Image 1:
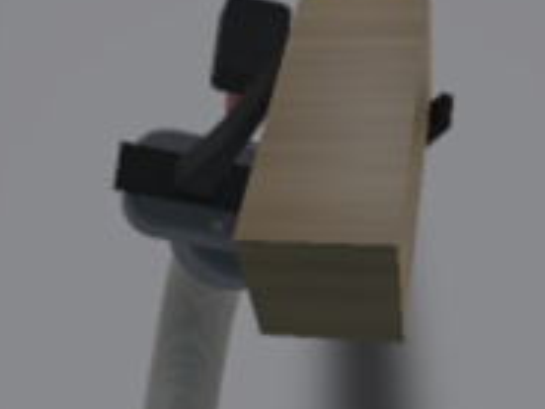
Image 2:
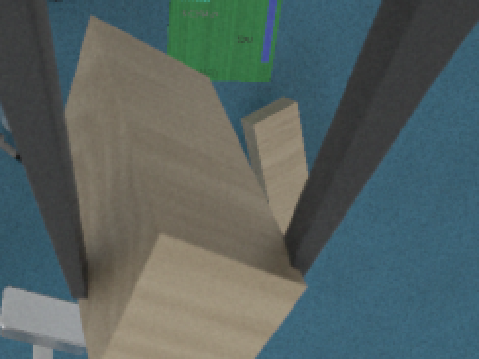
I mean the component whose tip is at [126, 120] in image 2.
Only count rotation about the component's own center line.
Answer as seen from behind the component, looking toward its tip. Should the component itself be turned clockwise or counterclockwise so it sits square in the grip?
Counterclockwise

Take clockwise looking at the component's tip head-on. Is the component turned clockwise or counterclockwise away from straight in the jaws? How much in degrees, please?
Counterclockwise, 25 degrees

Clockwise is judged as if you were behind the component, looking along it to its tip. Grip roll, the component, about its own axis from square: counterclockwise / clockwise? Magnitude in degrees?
Clockwise, 25 degrees
